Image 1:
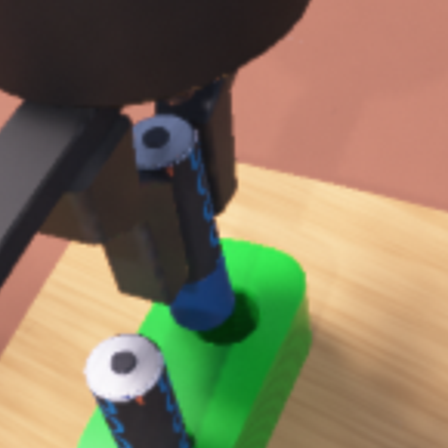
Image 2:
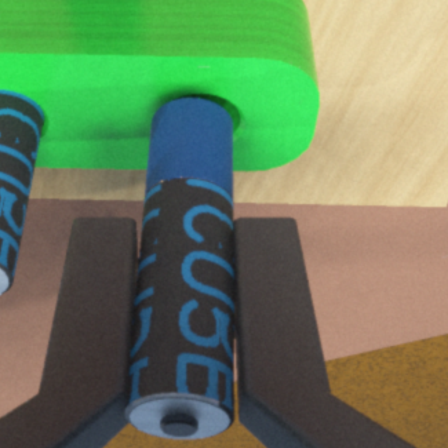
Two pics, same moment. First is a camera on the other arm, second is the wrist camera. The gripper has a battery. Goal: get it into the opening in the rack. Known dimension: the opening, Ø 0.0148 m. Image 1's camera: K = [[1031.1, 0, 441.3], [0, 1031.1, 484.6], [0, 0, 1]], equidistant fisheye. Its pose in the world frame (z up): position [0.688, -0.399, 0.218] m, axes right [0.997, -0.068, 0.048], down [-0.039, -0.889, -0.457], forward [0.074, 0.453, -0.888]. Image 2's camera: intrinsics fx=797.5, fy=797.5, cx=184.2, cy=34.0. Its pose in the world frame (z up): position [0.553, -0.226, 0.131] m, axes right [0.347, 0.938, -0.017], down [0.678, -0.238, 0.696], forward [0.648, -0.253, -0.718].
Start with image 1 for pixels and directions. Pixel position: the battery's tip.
(202, 304)

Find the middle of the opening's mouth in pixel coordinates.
(226, 315)

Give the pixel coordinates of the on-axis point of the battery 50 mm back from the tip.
(156, 140)

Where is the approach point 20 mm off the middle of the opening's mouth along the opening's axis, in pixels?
(214, 256)

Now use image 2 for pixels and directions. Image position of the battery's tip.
(192, 124)

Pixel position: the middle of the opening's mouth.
(200, 123)

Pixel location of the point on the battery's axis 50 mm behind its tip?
(179, 419)

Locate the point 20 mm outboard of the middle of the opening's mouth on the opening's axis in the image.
(200, 217)

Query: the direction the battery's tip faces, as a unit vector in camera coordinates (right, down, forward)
[0.04, -0.68, 0.73]

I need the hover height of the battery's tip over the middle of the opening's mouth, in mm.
3.9 mm

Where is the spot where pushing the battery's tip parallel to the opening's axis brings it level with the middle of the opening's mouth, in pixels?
(192, 107)

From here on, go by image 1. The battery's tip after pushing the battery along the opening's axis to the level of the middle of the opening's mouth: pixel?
(204, 315)

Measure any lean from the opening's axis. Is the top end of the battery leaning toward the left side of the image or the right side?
Left side

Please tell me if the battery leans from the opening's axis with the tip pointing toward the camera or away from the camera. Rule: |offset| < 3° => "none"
none

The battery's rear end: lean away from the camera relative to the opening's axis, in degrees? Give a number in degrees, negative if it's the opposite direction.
0

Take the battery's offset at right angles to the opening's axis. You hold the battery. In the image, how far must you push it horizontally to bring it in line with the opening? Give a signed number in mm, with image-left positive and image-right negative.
-4.6 mm

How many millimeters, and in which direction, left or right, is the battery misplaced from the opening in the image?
4.6 mm, left

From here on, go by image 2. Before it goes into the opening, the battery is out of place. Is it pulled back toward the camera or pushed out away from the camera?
Pulled back

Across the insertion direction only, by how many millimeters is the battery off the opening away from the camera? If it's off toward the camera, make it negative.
-4.5 mm
